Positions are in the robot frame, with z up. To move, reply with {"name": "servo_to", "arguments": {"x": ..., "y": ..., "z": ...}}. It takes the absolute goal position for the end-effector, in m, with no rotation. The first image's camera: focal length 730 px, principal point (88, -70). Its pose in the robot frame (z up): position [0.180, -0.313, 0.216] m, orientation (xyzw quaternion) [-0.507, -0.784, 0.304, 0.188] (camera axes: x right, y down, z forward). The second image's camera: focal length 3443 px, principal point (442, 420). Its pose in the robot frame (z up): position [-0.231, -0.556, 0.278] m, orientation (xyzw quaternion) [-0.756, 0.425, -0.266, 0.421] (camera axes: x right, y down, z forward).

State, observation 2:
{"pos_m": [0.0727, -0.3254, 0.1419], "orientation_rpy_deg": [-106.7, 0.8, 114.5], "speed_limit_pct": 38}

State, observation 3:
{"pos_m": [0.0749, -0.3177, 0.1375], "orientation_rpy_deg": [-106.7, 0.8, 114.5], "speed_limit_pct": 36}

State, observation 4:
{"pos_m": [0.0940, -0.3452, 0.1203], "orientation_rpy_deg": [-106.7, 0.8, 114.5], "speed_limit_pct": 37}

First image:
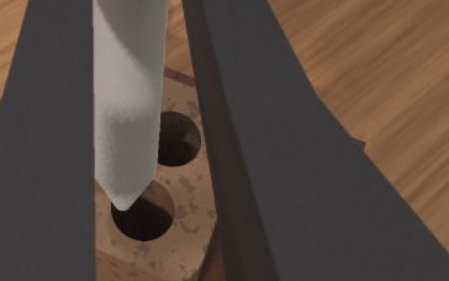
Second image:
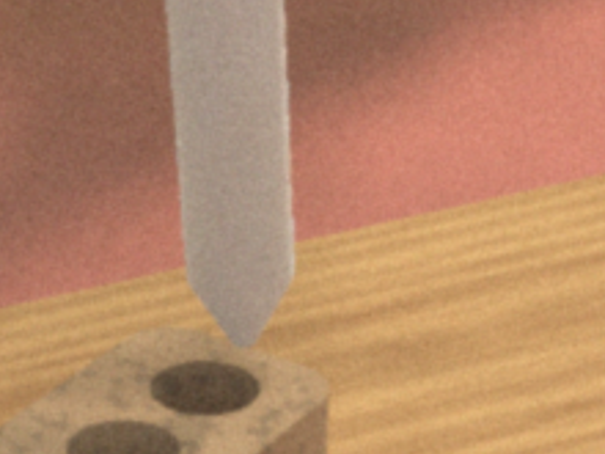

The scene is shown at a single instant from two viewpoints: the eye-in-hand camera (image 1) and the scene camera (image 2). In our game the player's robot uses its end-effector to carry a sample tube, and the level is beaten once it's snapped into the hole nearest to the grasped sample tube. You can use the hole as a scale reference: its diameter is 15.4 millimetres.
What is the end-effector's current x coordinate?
0.0940 m
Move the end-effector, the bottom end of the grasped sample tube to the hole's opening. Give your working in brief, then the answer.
Now at [0.0940, -0.3452, 0.1203]
Move by [-0.0037, 0.0039, -0.0073]
x: 0.0940 - 0.0037 = 0.0903
y: -0.3452 + 0.0039 = -0.3413
z: 0.1203 - 0.0073 = 0.1130
So: {"name": "servo_to", "arguments": {"x": 0.0903, "y": -0.3413, "z": 0.1130}}
